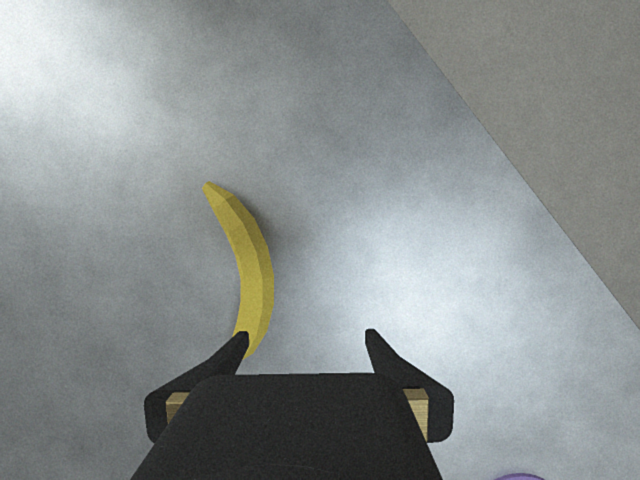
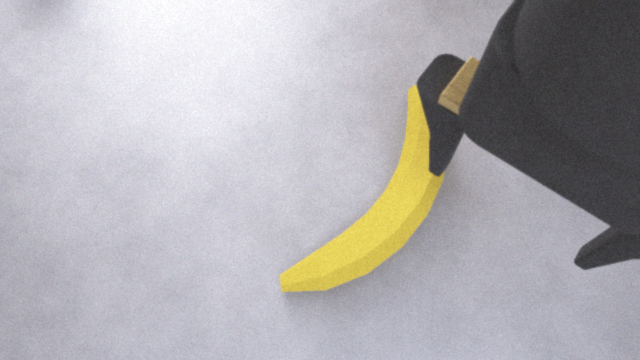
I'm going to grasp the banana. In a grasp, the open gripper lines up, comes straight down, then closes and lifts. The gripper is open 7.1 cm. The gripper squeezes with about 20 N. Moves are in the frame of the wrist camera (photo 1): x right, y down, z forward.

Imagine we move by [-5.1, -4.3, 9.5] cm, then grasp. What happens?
It's held firmly, and lifts cleanly.

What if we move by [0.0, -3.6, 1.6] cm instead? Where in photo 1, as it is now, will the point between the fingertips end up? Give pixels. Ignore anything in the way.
[308, 276]

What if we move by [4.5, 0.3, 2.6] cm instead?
[372, 329]

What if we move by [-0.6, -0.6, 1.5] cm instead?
[299, 320]

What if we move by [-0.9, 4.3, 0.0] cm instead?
[292, 407]
